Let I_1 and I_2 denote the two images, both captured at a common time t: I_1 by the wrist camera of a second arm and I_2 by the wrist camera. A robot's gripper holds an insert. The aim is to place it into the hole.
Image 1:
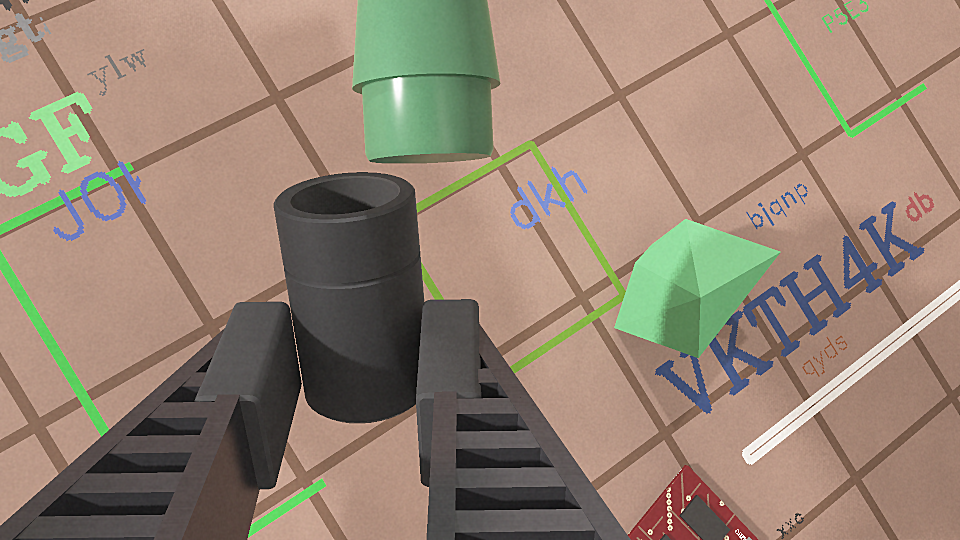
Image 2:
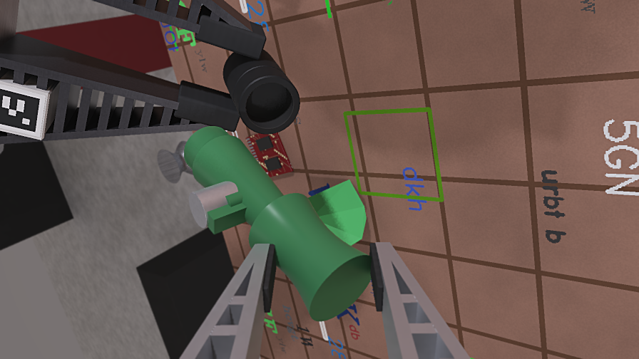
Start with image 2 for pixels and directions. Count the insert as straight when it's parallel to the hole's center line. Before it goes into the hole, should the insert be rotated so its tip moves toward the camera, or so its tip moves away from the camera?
It should be rotated so its tip moves away from the camera.
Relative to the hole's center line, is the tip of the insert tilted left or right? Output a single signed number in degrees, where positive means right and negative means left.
-17
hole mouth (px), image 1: [344, 194]
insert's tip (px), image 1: [430, 158]
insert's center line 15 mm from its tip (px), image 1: [424, 30]
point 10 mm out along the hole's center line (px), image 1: [336, 126]
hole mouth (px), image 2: [270, 106]
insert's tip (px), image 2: [206, 147]
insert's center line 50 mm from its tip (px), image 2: [305, 249]
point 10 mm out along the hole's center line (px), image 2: [277, 118]
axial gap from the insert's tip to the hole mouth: 10.5 mm
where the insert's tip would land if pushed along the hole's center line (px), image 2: [202, 132]
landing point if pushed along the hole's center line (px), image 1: [436, 240]
